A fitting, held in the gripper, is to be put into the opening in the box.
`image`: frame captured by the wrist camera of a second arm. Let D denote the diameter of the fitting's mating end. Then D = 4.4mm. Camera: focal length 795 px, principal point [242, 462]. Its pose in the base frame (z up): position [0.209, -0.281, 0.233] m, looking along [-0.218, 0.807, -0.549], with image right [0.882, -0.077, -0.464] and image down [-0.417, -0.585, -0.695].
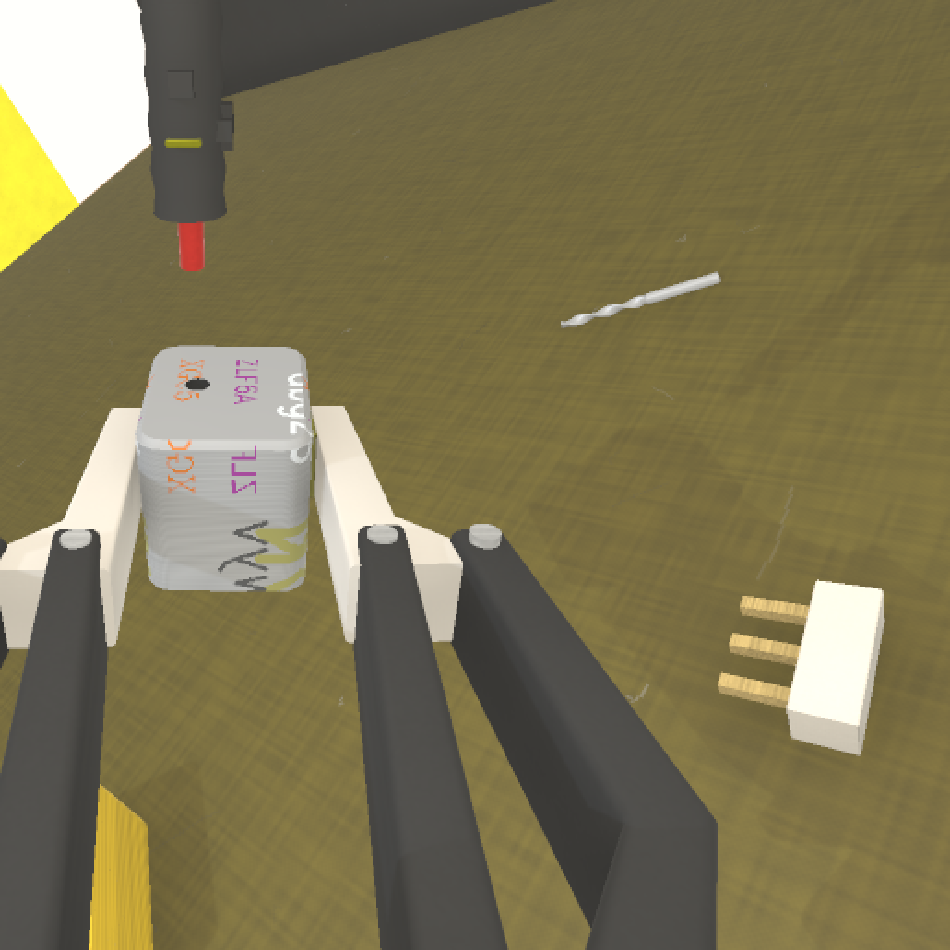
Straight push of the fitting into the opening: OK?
Yes. It's lined up and straight, so push it straight in.
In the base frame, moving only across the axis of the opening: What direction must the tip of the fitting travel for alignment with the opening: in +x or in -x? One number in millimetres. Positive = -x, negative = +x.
0.0
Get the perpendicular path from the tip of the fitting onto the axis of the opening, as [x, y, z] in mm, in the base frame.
[0.0, 0.0, 0.0]
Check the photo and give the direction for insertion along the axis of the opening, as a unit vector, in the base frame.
[-0.46, -0.03, -0.89]
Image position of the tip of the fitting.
[192, 266]
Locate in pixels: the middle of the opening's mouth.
[197, 384]
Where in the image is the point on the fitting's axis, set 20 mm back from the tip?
[187, 148]
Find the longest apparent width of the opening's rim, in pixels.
25
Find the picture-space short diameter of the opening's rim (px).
12
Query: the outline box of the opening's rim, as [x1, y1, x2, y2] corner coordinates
[185, 378, 210, 390]
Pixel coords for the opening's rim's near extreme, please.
[198, 390]
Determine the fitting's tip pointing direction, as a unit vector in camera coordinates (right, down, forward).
[0.01, 0.82, 0.57]
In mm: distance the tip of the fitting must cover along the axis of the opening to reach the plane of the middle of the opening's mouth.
23.6 mm
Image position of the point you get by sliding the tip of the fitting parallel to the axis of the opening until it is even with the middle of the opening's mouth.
[197, 384]
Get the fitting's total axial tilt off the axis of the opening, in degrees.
0
